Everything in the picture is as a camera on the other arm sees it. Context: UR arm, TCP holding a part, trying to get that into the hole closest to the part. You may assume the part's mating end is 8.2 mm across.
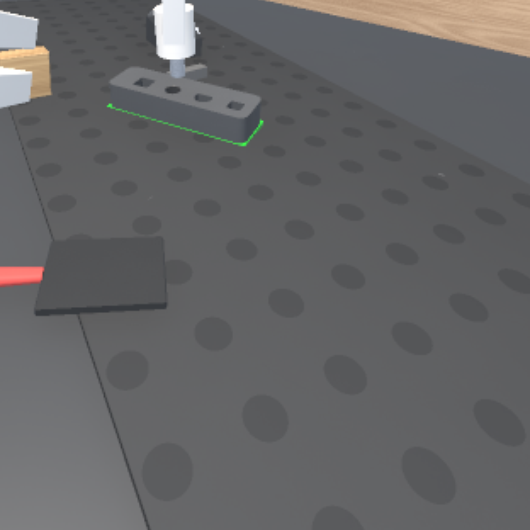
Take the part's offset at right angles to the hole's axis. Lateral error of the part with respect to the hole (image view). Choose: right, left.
Right

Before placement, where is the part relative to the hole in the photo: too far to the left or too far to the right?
It's too far to the right.
